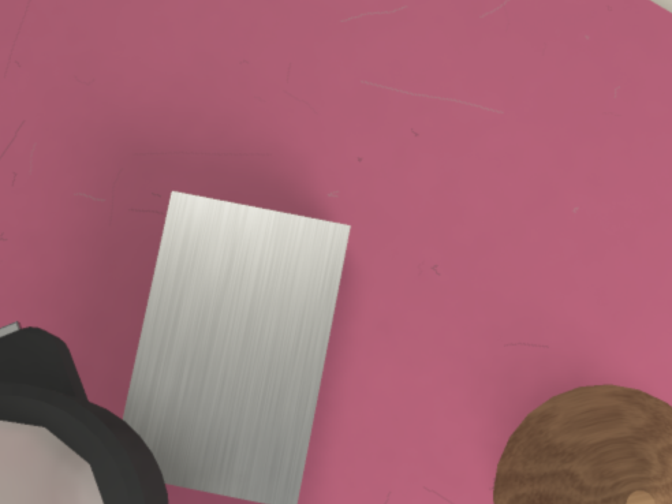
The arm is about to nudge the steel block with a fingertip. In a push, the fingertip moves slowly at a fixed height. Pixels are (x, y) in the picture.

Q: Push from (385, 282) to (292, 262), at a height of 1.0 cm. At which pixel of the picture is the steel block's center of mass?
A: (234, 351)

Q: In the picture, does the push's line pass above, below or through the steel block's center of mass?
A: Above it

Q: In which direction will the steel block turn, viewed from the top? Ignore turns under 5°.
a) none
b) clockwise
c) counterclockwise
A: c
